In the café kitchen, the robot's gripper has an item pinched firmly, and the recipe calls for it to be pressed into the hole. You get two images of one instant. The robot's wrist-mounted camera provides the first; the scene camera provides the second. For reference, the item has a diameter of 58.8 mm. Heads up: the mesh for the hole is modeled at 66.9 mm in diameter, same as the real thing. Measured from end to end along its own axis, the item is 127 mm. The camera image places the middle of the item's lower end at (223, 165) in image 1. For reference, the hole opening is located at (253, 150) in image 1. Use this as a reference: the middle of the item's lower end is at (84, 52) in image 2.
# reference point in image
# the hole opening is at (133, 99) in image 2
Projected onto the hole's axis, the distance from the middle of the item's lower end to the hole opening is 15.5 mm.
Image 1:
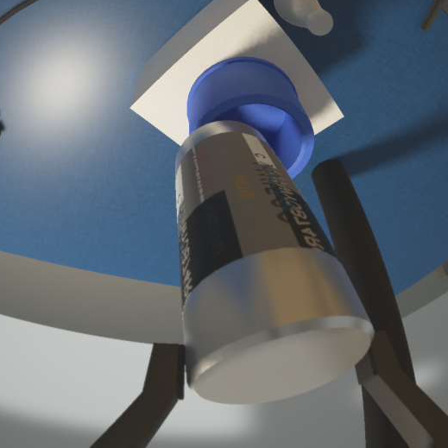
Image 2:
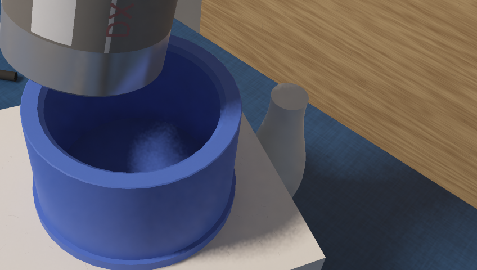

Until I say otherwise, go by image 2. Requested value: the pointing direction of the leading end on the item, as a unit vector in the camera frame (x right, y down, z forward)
[-0.25, 0.77, 0.59]

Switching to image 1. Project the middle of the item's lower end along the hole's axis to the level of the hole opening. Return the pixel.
(222, 149)

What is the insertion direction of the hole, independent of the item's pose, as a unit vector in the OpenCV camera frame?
[0.02, -0.78, 0.63]

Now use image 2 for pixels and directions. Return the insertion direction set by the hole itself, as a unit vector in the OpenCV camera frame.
[-0.10, 0.66, 0.74]

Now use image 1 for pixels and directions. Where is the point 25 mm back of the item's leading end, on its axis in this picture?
(231, 187)

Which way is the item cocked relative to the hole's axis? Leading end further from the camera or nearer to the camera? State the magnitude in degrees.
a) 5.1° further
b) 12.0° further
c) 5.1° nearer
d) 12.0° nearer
b

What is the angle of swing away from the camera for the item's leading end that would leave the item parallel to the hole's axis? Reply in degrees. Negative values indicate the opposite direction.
-12.0

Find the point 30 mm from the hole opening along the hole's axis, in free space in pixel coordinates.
(260, 183)

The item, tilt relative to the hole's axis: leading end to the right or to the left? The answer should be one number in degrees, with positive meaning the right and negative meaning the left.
-7.2

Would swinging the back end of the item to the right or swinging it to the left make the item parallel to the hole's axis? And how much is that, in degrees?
7.2° left

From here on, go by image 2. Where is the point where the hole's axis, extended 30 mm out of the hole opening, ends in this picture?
(131, 39)

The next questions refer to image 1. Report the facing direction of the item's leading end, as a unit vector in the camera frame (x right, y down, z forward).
[-0.05, -0.61, 0.79]

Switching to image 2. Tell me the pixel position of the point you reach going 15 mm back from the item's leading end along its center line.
(88, 16)

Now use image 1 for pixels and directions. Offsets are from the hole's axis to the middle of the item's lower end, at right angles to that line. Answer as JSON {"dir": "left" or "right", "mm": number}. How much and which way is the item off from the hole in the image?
{"dir": "left", "mm": 19.5}

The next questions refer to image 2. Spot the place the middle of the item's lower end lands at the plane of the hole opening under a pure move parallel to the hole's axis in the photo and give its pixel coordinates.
(87, 82)

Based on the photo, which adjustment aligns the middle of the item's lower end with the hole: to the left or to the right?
Right

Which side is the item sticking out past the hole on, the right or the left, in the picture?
left
